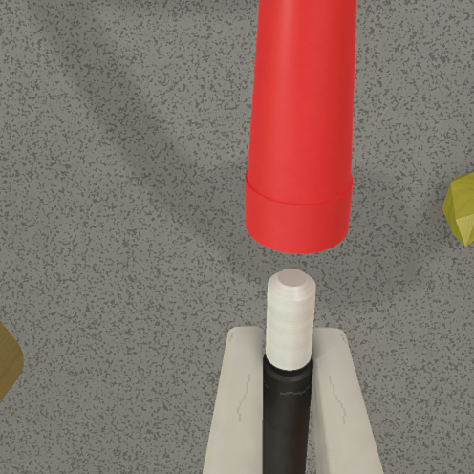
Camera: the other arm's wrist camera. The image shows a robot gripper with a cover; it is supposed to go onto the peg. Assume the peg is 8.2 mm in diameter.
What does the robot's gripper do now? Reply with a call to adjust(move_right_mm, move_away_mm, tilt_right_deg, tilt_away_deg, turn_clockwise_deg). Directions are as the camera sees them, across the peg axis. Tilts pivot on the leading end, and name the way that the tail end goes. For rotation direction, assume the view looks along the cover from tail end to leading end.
adjust(-0.3, 0.2, 0, 0, 0)
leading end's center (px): (296, 224)
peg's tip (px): (292, 277)
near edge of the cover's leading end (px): (294, 255)
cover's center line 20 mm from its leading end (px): (302, 108)
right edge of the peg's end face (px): (306, 278)
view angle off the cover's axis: 56°
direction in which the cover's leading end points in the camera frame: [-0.02, 0.89, 0.45]
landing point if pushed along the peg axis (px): (293, 278)
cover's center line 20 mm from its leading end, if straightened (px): (302, 108)
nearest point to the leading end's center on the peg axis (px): (294, 223)
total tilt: 0°
